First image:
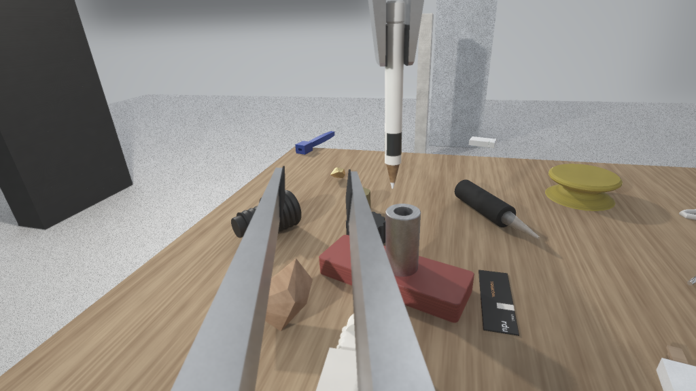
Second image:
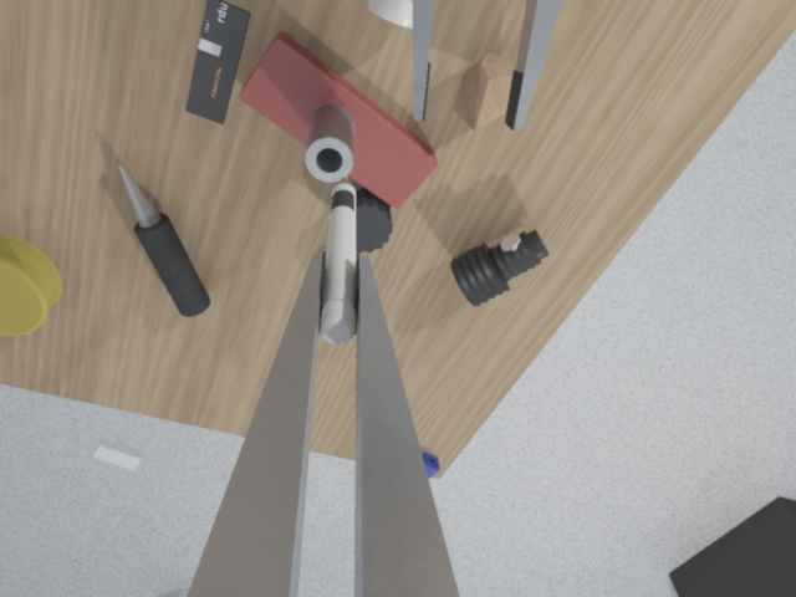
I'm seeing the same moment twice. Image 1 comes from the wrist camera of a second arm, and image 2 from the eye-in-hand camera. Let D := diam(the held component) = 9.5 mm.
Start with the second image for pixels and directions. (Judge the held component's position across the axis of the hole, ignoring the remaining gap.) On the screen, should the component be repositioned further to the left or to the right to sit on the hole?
It should be repositioned further to the left.
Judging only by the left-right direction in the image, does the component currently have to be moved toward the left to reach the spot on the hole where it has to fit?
Yes
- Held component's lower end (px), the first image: (392, 188)
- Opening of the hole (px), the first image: (403, 211)
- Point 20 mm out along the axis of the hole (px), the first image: (404, 181)
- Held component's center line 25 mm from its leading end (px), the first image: (393, 148)
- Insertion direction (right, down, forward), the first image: [0.04, 0.90, 0.43]
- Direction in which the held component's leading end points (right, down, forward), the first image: [0.04, 0.90, 0.43]
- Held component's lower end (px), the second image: (344, 175)
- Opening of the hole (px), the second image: (329, 160)
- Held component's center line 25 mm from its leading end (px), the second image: (343, 204)
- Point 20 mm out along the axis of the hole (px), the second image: (327, 181)
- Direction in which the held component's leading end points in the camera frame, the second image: [-0.05, -0.61, 0.79]
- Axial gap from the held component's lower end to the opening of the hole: 16.5 mm
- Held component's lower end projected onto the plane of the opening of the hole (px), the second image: (345, 158)
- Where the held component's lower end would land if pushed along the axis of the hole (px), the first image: (392, 212)
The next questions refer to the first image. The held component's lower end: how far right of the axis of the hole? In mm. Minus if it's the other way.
-6.7
